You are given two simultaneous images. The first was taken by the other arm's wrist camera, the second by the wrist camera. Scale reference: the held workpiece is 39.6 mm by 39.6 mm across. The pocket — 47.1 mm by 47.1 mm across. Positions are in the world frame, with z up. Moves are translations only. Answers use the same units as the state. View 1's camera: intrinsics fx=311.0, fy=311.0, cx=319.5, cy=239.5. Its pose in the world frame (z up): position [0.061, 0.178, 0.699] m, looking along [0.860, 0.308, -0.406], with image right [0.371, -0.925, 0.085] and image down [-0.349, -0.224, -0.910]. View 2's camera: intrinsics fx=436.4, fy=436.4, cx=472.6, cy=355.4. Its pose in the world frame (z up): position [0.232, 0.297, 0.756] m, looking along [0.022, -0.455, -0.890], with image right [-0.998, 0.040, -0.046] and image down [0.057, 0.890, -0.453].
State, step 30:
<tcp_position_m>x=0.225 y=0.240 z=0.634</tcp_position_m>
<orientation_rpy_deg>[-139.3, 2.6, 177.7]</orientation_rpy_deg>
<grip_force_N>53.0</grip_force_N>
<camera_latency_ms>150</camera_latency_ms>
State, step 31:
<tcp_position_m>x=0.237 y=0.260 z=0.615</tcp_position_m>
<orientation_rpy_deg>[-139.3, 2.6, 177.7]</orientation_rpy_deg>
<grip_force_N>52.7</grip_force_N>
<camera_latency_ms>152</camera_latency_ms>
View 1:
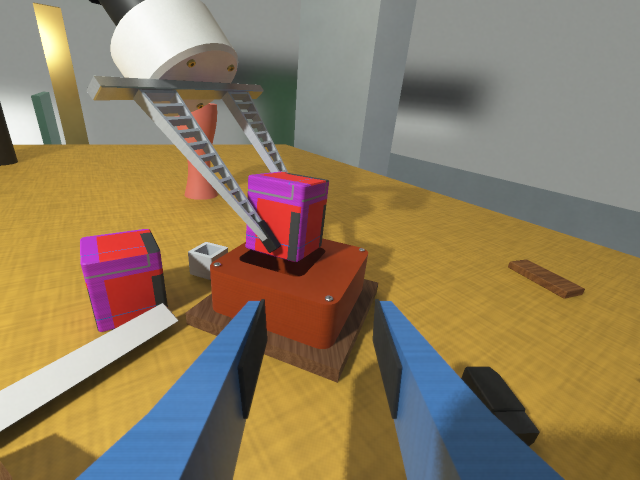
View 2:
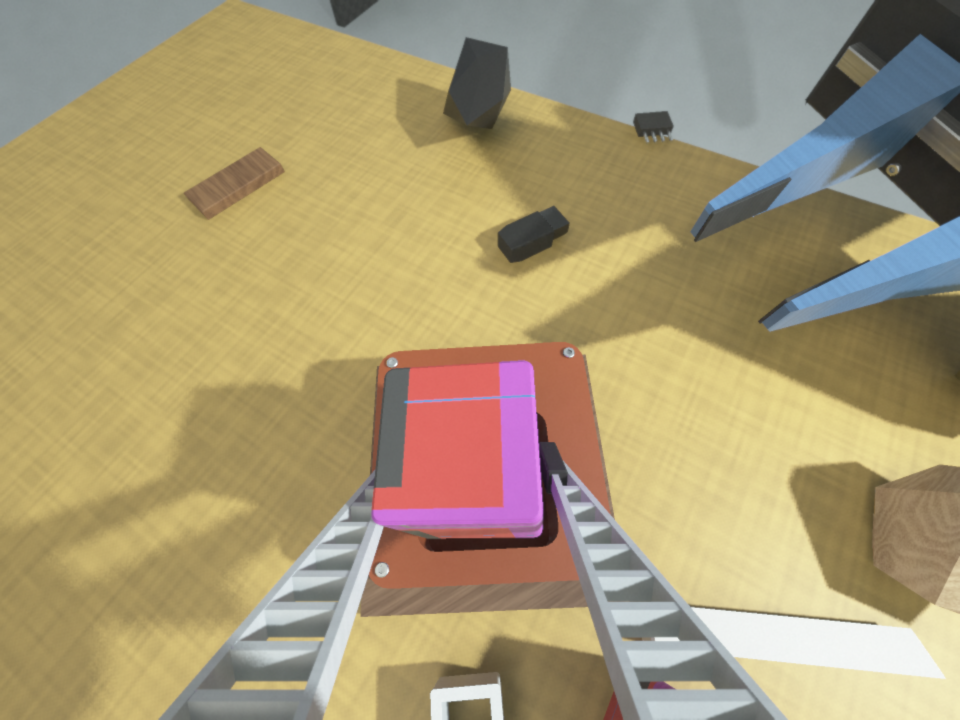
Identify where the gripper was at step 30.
x=0.225 y=0.240 z=0.634
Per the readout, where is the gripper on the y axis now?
0.260
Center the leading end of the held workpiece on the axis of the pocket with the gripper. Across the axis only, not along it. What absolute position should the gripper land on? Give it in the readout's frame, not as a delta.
x=0.235 y=0.259 z=0.615
